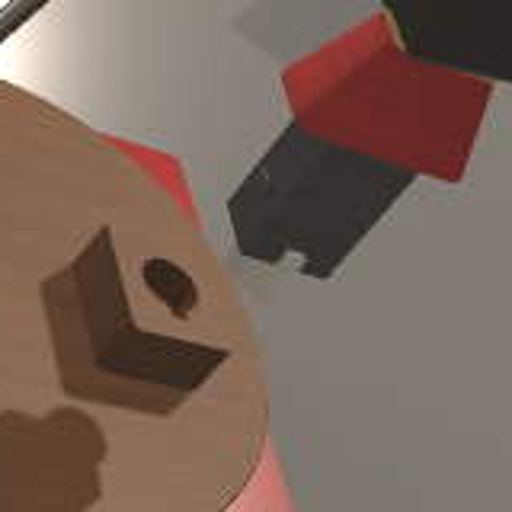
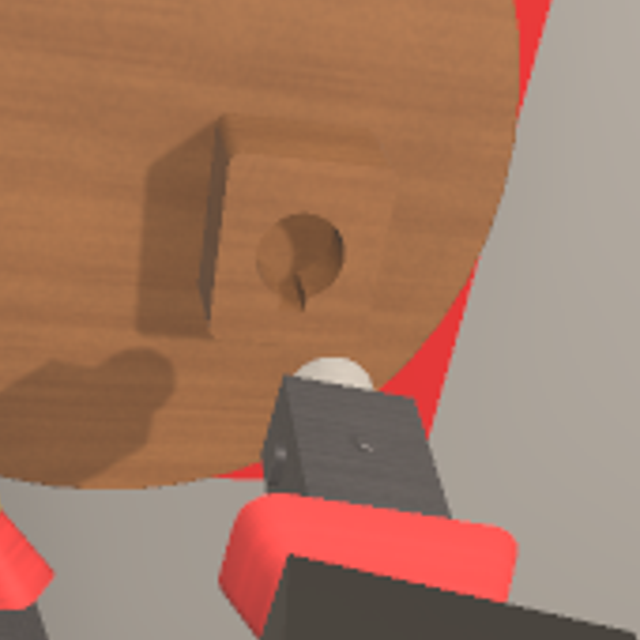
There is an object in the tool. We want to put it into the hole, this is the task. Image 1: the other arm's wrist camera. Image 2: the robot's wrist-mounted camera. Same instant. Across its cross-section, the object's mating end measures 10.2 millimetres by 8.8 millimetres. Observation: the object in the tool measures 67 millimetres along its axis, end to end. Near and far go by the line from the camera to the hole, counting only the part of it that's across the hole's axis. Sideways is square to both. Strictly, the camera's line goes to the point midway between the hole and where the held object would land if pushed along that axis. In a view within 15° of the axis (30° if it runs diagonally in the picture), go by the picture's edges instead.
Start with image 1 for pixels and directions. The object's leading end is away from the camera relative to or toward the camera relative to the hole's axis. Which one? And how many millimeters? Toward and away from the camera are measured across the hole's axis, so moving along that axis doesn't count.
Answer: toward, 4 mm
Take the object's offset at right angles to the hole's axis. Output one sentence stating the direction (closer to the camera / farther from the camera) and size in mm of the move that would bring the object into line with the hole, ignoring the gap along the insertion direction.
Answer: Move it 4 mm farther from the camera.
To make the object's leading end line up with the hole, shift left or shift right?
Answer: left
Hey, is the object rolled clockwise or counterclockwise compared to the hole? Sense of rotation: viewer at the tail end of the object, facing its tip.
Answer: clockwise
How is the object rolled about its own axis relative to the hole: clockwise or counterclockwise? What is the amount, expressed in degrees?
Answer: clockwise, 6°
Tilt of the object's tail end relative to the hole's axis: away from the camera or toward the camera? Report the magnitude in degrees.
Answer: toward, 2°
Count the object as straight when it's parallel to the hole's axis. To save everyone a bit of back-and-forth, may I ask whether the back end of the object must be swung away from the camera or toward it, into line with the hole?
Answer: Away
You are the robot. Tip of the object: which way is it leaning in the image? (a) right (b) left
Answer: a
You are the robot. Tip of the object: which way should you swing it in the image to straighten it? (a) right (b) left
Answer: b
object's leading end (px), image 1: (251, 270)
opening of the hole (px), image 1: (170, 284)
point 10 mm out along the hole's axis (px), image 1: (212, 238)
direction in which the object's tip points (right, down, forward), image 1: [-0.45, 0.64, 0.62]
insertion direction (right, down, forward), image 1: [-0.51, 0.63, 0.59]
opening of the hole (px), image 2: (300, 257)
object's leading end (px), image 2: (328, 394)
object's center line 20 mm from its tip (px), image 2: (358, 518)
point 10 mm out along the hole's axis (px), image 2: (318, 307)
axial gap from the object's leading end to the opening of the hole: 13 mm
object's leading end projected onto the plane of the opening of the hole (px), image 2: (305, 325)
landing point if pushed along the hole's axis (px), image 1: (194, 330)
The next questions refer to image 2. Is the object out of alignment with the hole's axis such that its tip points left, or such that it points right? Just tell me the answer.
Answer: right
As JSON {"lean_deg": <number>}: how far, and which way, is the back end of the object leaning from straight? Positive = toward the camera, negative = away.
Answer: {"lean_deg": 2}
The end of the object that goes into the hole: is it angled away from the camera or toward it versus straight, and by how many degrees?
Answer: Away from the camera, 2°
